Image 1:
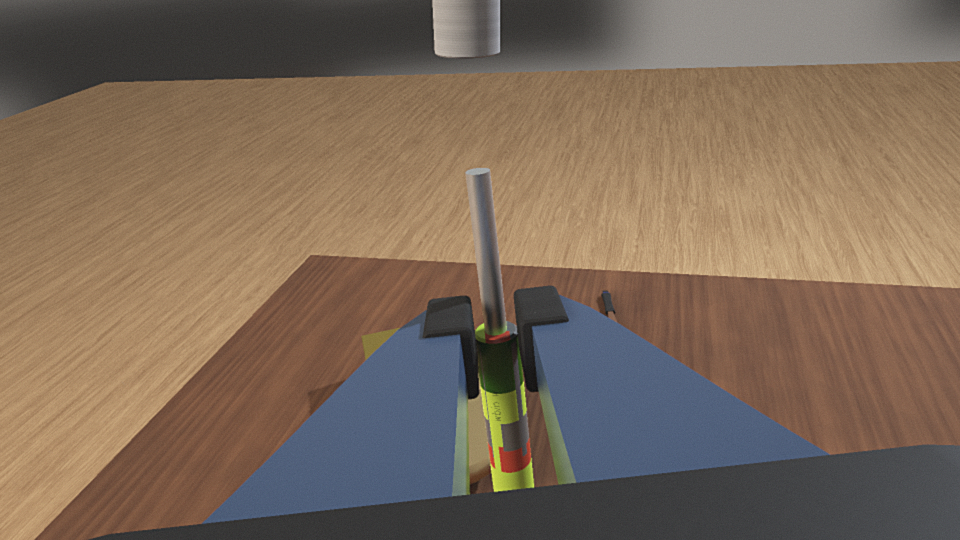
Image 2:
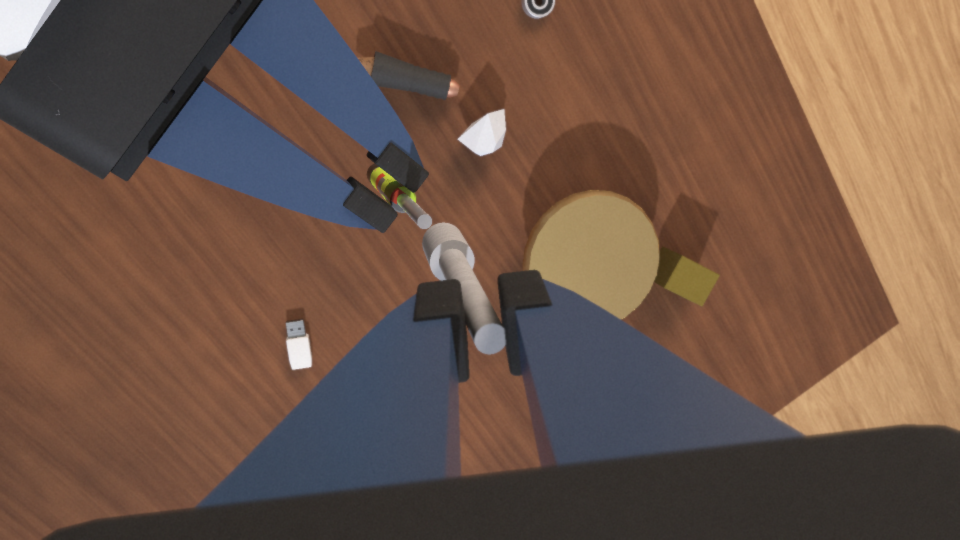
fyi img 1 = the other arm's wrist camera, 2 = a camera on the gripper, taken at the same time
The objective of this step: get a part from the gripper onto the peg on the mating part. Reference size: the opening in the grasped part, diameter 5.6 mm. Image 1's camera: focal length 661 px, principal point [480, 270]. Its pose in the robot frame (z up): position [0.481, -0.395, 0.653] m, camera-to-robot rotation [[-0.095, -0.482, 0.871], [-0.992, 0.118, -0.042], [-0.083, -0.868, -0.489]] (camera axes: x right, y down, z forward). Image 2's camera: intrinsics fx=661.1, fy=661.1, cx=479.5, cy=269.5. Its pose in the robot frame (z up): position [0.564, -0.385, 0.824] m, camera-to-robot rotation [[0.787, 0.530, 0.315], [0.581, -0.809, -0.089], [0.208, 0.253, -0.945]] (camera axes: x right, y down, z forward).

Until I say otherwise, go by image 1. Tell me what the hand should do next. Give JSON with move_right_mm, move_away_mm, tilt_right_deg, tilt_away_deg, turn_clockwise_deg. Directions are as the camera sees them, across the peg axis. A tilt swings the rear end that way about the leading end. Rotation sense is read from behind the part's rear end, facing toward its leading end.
{"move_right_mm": -0.6, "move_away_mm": -0.9, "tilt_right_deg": -5, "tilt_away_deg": 3, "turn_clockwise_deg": 0}
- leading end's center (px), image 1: [467, 53]
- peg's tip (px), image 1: [477, 171]
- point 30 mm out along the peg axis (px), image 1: [460, 18]
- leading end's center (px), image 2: [442, 242]
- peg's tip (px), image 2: [424, 221]
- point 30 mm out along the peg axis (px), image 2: [446, 244]
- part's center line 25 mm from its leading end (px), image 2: [455, 268]
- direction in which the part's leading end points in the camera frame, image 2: [-0.20, -0.33, 0.92]
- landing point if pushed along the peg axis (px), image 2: [425, 224]
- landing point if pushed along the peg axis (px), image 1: [480, 169]
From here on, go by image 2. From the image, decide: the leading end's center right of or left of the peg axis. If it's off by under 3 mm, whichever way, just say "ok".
ok
